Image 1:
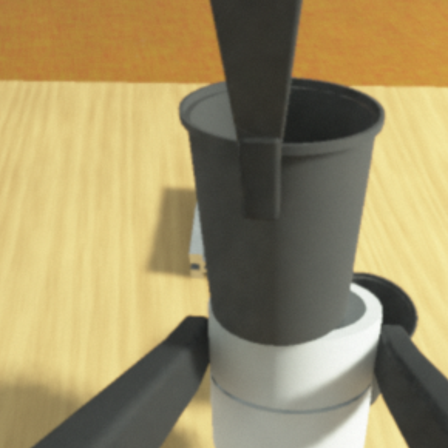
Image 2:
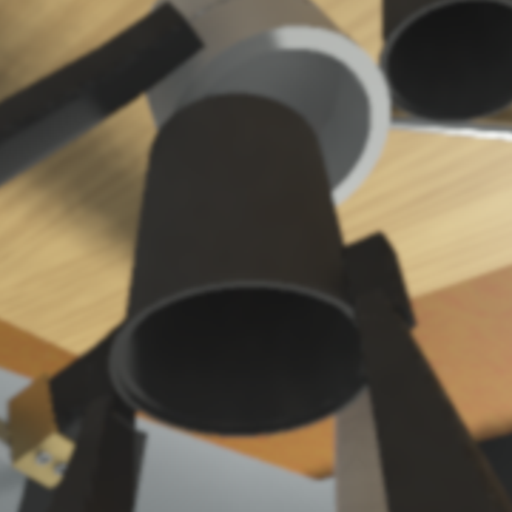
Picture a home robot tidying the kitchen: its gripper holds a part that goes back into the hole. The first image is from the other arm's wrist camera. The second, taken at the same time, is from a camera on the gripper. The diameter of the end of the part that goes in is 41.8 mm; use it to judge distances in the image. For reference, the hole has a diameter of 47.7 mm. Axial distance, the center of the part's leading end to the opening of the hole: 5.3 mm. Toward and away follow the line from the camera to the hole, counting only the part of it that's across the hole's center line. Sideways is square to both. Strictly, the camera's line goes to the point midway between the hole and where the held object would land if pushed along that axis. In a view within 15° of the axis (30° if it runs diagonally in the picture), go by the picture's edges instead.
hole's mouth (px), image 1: (295, 301)
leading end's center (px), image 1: (279, 300)
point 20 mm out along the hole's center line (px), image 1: (298, 243)
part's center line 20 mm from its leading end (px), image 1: (280, 244)
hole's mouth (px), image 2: (281, 139)
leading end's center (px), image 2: (235, 166)
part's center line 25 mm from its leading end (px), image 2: (238, 240)
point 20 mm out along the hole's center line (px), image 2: (308, 182)
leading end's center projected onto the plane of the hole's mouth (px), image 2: (229, 154)
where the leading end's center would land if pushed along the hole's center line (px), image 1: (278, 316)
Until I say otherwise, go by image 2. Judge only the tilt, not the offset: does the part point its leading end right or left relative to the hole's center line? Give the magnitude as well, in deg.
right, 14°
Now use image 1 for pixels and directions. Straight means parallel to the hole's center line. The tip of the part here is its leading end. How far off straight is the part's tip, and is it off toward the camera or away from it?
14°, away from the camera
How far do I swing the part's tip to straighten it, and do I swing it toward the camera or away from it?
14°, toward the camera
